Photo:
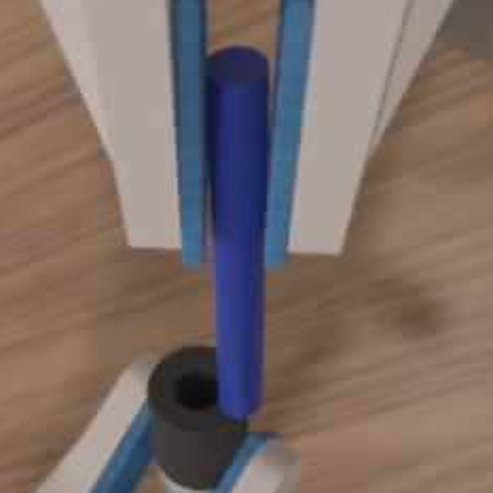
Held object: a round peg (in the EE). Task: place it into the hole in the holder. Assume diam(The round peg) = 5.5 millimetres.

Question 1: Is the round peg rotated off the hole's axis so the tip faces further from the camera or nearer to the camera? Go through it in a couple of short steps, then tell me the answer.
If it were straight, the round peg would be seen about 29° from end-on
It's seen about 32° from end-on
Its tail end leans 32 - 29 = 3° further from the camera, so its tip points nearer to the camera
=> nearer
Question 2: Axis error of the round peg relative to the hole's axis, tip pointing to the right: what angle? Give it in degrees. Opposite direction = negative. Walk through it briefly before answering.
Tip at (241, 399)
50 mm back along its center line: (236, 77)
If it were straight, that would be at (247, 100)
The difference has a component of 9.2 px to the left
At about 12.06 px/mm, that's 9.2 / 12.06 = 0.8 mm
Its tail end leans asin(0.8 / 50) = 1° that way, so its tip points to the right
=> 1
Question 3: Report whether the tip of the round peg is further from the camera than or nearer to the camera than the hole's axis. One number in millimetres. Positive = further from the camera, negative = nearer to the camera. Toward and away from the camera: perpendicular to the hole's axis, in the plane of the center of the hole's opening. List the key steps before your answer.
Tip at (241, 399), hole at (198, 387)
Gap along the axis ≈ 0.3 mm
Pushed straight in, it lands at (241, 400)
Its miss has a component of 13.8 px nearer to the camera
Scale that way ≈ 6.97 px/mm
Offset = 13.8 / 6.97 = 2.0 mm
=> -2.0
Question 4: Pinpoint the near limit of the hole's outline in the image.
(198, 408)
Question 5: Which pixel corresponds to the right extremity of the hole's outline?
(222, 387)
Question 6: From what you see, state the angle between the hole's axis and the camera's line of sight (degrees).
30°
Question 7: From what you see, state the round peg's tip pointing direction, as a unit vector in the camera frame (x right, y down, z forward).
[0.02, 0.65, 0.76]
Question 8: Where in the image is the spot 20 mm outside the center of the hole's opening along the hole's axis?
(193, 296)
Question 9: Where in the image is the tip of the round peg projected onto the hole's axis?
(198, 386)
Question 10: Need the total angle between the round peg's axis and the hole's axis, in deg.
3°
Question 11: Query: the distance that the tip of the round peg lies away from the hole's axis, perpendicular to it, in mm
5.7 mm
